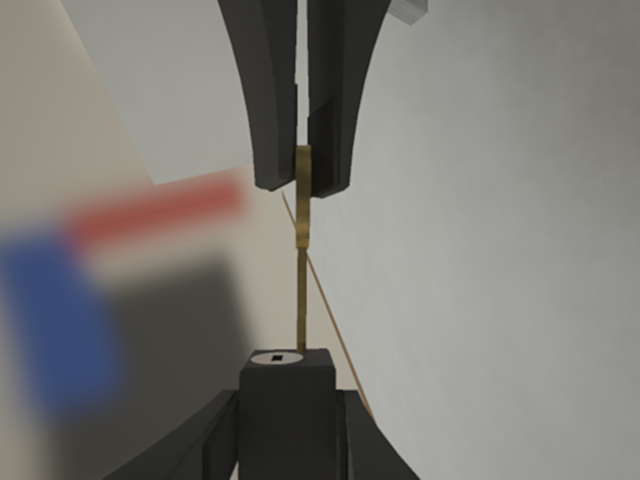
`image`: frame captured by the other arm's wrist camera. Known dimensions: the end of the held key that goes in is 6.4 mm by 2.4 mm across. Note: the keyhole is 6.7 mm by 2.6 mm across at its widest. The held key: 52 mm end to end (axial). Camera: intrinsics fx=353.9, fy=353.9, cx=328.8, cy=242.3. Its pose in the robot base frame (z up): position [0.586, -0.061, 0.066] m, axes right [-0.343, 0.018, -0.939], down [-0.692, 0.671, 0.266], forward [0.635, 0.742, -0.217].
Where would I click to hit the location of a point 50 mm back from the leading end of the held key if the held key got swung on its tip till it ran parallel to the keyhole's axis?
(301, 155)

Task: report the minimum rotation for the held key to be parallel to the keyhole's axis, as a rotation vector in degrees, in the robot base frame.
[-1, 0, -1]

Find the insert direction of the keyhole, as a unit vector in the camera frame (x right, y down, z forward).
[0.01, 1.00, -0.10]

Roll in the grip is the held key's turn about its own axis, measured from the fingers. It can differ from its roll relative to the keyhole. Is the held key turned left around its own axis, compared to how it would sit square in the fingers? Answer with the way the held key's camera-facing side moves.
yes

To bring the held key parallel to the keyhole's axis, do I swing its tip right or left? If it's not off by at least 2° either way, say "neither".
neither

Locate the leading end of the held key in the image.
(301, 352)

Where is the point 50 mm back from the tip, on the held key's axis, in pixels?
(302, 157)

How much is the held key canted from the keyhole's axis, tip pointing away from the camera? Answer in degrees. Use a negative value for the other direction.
-2

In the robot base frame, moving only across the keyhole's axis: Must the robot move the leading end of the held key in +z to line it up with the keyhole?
yes

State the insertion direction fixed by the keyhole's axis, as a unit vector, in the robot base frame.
[-0.75, 0.60, 0.28]

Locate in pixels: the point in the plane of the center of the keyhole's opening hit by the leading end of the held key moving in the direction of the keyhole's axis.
(301, 356)

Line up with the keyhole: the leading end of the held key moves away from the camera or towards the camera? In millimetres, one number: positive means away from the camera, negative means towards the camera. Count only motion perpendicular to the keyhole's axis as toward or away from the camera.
-0.5

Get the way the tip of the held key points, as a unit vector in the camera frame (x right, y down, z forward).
[0.00, 0.99, -0.12]

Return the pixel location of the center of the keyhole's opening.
(277, 358)
